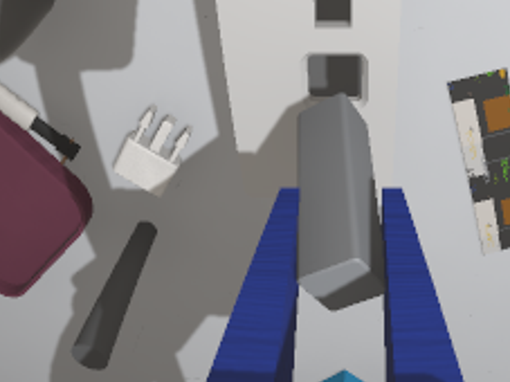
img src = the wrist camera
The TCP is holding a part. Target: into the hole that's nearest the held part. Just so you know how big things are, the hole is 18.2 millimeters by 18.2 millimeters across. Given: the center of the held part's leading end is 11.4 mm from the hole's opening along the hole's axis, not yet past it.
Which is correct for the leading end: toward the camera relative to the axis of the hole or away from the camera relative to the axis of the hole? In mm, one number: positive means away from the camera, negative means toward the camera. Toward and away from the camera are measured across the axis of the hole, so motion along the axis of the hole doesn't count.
7
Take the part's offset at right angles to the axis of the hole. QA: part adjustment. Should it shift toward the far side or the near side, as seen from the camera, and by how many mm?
Near side, 7 mm
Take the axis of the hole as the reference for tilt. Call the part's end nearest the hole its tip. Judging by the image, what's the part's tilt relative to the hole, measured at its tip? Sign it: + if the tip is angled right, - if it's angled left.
-4°
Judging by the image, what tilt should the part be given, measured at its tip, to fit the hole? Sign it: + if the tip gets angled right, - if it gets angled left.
4°
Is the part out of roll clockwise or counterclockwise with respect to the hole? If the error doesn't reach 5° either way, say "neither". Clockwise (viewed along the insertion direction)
Counterclockwise
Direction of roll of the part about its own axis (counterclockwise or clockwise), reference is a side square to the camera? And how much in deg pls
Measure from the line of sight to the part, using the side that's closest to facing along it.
27° counterclockwise
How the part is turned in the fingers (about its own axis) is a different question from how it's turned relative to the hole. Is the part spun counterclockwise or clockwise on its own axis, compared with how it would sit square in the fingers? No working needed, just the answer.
Counterclockwise
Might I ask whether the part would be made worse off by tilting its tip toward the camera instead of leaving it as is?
Yes
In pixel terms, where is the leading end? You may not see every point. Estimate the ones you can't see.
x=333, y=119
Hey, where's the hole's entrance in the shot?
x=334, y=82
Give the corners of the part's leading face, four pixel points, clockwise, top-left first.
x=298, y=113, x=342, y=92, x=366, y=126, x=324, y=145
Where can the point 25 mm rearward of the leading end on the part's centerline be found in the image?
x=336, y=174
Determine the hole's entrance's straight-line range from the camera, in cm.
18.4 cm
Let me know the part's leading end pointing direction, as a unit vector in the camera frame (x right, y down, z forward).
[-0.07, -0.66, 0.75]
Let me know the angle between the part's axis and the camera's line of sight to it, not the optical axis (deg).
39
